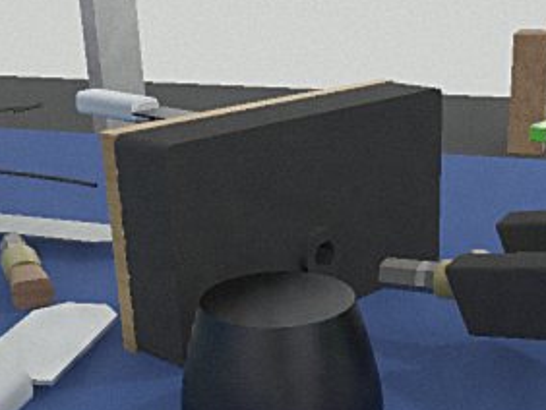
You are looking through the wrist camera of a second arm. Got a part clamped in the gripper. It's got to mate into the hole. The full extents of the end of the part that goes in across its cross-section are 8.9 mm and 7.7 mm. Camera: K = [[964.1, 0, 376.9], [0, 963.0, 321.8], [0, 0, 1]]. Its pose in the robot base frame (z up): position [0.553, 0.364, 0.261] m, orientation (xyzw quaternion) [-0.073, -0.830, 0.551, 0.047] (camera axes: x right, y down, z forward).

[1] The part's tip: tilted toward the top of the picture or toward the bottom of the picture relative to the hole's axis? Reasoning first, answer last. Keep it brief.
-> Tip at (385, 273)
10 mm back along its center line: (416, 276)
If it were straight, that would be at (413, 280)
The difference has a component of 5.2 px toward the top of the picture
At about 3.57 px/mm, that's 5.2 / 3.57 = 1.5 mm
Its back end leans asin(1.5 / 10) = 9° that way, so its tip points toward the bottom of the picture
Final answer: down
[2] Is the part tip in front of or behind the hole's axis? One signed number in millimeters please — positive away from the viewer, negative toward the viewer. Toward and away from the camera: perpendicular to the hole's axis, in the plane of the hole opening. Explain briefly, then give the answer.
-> Tip at (385, 273), hole at (324, 255)
Gap along the axis ≈ 19.4 mm
Pushed straight in, it lands at (335, 258)
Its miss has a component of 10.9 px away from the viewer
Scale that way ≈ 2.19 px/mm
Offset = 10.9 / 2.19 = 5.0 mm
Final answer: 5.0
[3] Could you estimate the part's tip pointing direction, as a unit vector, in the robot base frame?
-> [0.76, -0.64, -0.08]
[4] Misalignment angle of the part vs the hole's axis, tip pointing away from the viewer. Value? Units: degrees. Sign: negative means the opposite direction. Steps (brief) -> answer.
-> If it were straight, the part would be seen about 53° from end-on
It's seen about 60° from end-on
Its back end leans 60 - 53 = 7° away from the viewer, so its tip points toward the viewer
Final answer: -7
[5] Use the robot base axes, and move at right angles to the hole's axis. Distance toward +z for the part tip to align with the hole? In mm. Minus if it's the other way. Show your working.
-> Move toward the bottom of the picture ≈ -0.3 mm, along [0.33, 0.27, -0.90]
Move away from the viewer ≈ -5.0 mm, along [-0.69, -0.58, -0.43]
z: -0.3 × -0.9 + -5.0 × -0.43 = 2.4 mm
Final answer: 2.4
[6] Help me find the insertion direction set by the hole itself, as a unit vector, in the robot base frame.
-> [0.64, -0.77, 0.00]
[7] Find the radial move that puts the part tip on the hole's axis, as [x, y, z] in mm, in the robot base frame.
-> [3.4, 2.8, 2.4]
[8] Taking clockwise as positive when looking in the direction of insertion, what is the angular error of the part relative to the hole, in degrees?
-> -15°
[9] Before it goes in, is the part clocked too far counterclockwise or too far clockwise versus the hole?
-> counterclockwise
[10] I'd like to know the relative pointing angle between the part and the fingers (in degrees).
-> 17
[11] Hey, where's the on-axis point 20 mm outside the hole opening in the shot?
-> (377, 269)
